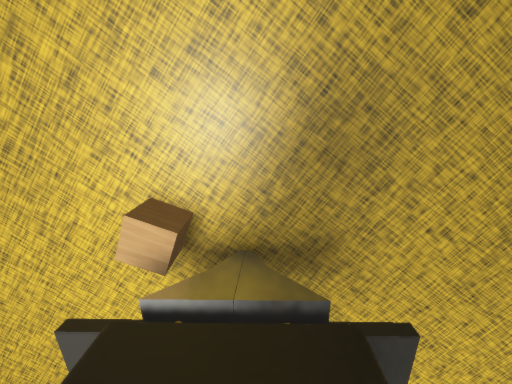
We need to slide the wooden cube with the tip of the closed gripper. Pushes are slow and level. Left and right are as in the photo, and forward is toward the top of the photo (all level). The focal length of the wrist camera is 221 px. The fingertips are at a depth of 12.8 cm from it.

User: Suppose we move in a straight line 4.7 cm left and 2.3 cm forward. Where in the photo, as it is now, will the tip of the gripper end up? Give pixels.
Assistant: [161, 223]

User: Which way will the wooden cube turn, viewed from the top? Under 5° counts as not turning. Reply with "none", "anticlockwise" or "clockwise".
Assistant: anticlockwise

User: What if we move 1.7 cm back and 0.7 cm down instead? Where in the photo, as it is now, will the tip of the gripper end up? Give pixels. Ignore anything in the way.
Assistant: [247, 276]

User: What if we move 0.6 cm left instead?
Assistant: [235, 259]

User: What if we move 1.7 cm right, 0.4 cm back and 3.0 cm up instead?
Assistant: [278, 306]
